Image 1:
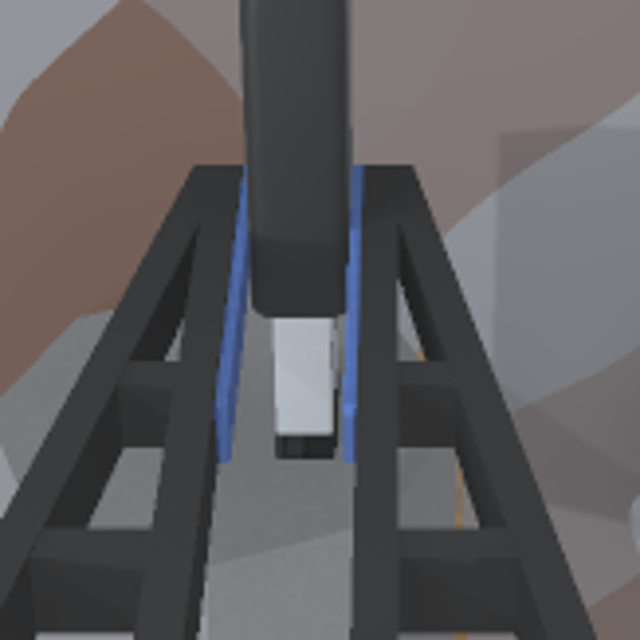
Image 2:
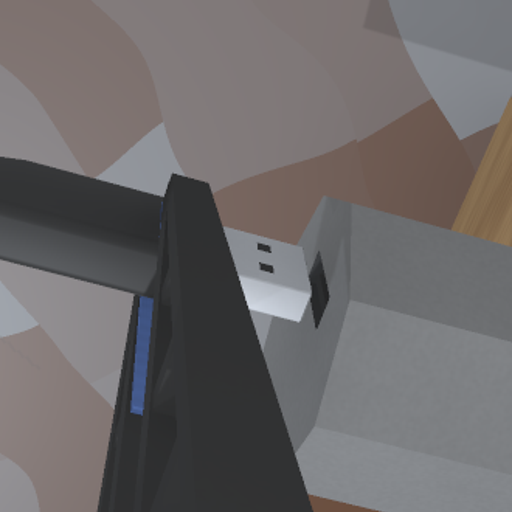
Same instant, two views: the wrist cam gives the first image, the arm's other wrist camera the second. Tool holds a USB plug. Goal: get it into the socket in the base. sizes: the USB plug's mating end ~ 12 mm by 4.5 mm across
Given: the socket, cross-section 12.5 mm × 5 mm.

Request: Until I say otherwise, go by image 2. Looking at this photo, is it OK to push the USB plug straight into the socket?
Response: Yes. It's lined up and straight, so guide it straight in.
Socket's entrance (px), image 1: [307, 412]
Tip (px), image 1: [307, 391]
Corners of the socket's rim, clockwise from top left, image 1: [280, 368], [339, 368], [336, 459], [273, 459]
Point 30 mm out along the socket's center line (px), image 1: [299, 93]
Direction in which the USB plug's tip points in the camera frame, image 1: [0.00, 0.86, 0.51]
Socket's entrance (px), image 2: [317, 288]
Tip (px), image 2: [302, 284]
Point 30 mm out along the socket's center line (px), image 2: [87, 228]
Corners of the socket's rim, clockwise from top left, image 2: [319, 248], [329, 297], [316, 331], [306, 280]
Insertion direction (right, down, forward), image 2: [0.96, 0.26, 0.12]
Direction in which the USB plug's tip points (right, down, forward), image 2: [0.96, 0.26, 0.12]
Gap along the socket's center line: 2 mm
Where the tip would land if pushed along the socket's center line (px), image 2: [317, 288]
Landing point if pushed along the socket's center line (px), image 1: [307, 411]

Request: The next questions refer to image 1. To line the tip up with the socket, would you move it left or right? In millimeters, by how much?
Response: 0 mm

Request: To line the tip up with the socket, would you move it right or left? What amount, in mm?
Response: 0 mm

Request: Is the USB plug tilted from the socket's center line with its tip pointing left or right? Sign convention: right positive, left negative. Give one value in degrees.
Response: 0.0
